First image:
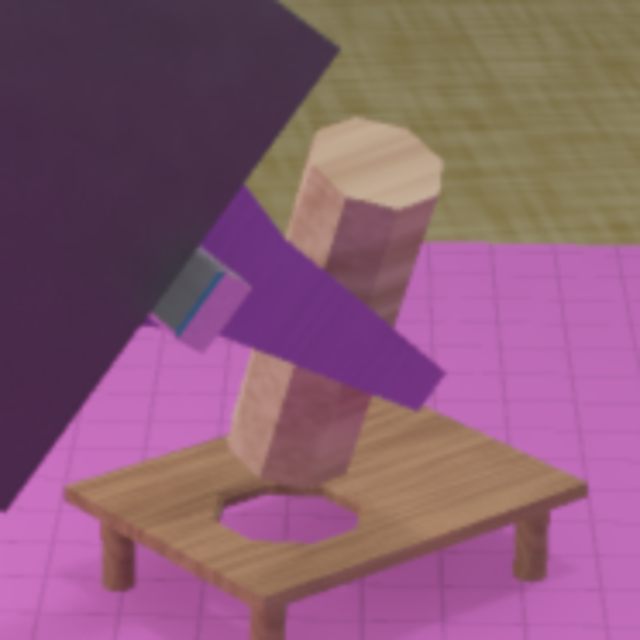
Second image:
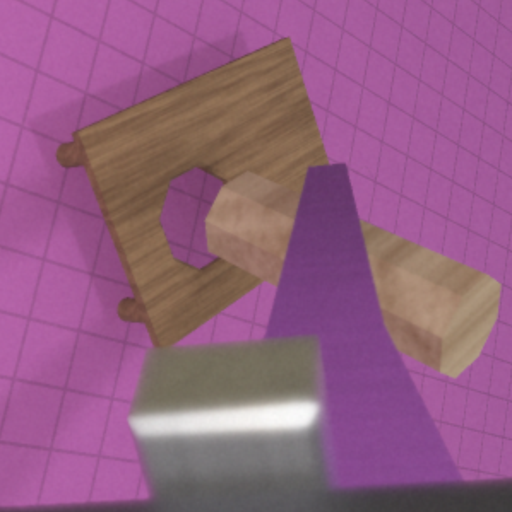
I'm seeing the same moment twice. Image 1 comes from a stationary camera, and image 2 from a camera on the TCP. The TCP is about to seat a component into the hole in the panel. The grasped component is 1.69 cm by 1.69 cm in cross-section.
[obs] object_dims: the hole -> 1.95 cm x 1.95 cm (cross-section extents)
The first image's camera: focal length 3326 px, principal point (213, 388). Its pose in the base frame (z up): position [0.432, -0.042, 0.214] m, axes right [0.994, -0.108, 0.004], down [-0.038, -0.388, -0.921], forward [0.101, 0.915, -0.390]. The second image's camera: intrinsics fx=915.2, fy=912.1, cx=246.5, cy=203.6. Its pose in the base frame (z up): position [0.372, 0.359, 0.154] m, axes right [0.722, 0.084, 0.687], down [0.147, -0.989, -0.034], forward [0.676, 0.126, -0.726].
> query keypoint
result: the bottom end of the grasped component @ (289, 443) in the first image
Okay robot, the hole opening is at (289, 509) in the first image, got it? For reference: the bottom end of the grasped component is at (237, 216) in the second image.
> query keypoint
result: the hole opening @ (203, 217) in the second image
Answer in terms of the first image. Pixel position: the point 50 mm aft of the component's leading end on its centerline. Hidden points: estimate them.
(375, 170)
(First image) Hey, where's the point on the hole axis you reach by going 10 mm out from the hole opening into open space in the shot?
(290, 444)
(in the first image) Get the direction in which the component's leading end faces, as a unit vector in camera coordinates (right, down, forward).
[-0.21, 0.72, 0.66]
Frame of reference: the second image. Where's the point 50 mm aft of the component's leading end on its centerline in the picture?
(464, 324)
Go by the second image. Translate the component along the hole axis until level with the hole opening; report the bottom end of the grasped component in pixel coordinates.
(203, 217)
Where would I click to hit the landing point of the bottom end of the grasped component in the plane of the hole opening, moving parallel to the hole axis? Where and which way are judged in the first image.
(288, 509)
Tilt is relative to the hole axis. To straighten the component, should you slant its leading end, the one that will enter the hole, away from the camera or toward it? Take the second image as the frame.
away
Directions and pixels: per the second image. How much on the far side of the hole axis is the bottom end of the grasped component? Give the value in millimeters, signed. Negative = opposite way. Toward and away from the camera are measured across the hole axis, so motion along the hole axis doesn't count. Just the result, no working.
0
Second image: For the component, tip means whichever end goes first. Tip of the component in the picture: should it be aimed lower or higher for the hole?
lower
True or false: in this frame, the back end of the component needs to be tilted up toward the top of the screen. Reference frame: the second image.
True
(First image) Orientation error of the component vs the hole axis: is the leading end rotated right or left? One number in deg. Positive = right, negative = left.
-12
